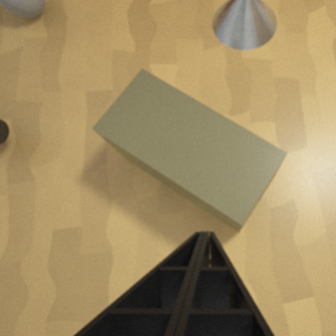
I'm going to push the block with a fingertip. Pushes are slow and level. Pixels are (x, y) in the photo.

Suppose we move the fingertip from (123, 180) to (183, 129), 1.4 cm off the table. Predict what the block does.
It slides, and turns clockwise by about 40° (seen from above).
